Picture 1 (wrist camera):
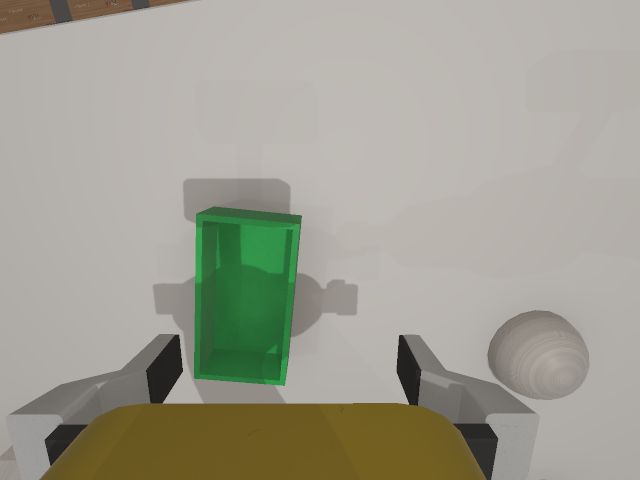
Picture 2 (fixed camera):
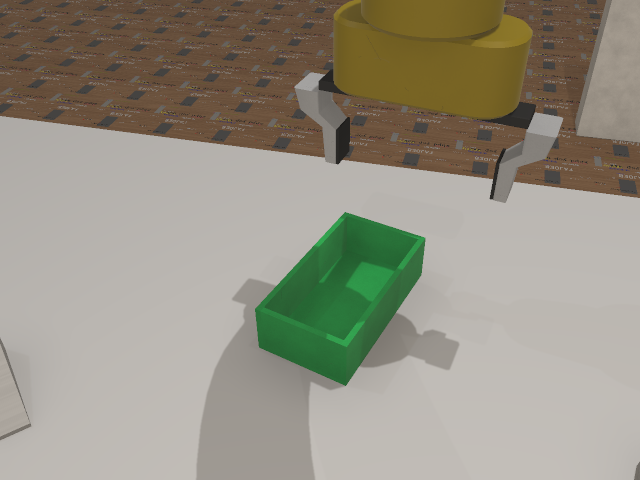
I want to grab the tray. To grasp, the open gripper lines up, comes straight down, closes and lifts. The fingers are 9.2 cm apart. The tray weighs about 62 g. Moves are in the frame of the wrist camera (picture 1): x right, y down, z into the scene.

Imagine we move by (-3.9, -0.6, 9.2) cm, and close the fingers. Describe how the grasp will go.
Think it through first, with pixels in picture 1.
Open fingertips: (183, 298) and (311, 298)
Their height above the table: 2.1 cm
Way in: clear.
The fingers overlap it by 1.4 cm from their tips.
Width at the pads: 6.6 cm
Once gripped, the pads press on it about 5° from head-on.
Weight: about 62 g
Center of mass: (250, 292), 0.1 cm horizontally from the middle of where it's gripped
The pads can hold that.
Answer: It's held firmly, and lifts cleanly.
